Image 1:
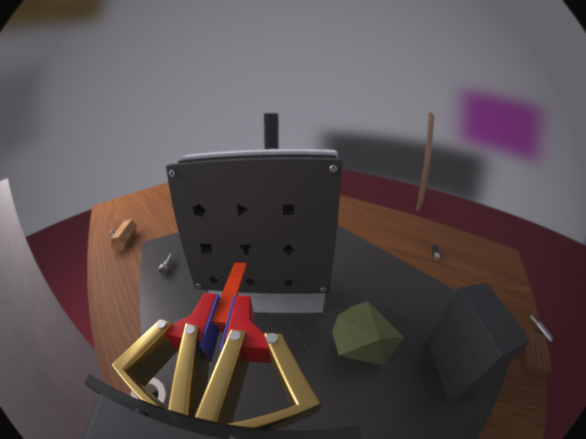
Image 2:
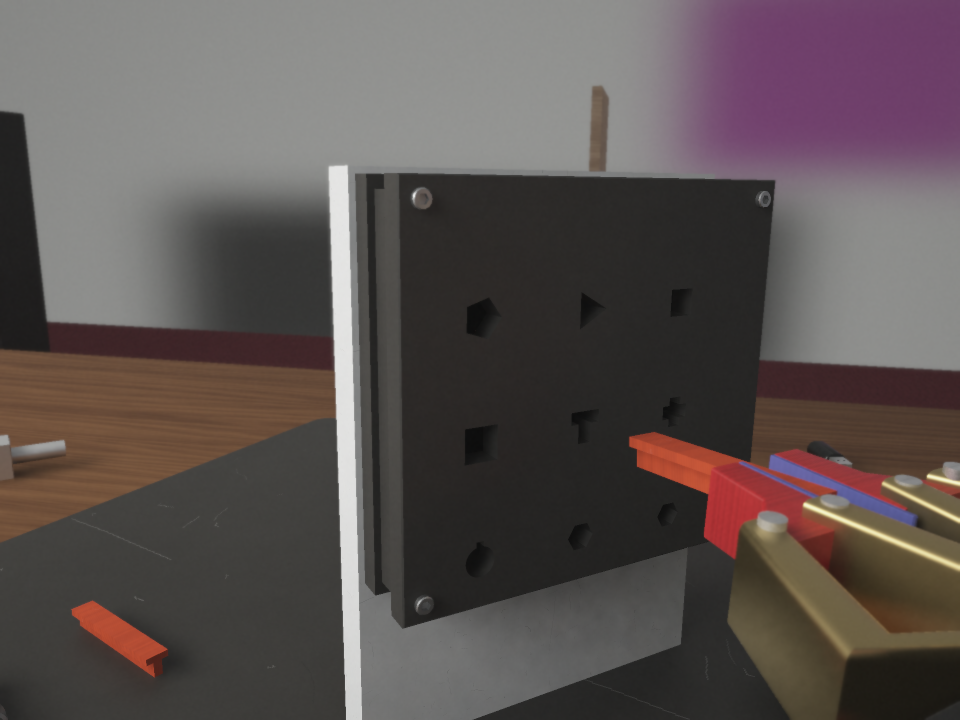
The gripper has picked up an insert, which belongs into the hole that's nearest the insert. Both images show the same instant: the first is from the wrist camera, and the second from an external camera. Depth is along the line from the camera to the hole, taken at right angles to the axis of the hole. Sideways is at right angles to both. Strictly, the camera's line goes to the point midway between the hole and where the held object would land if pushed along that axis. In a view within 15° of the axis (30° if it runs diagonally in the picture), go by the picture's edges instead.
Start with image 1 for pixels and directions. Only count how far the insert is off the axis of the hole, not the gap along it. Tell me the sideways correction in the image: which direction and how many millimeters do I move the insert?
Left, 0.8 mm
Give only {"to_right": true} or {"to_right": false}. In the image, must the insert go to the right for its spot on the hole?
{"to_right": false}
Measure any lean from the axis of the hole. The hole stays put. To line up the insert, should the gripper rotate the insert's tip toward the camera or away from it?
Rotate the tip 3° toward the camera.
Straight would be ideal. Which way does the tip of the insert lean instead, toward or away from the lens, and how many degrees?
Away from the lens, 3°
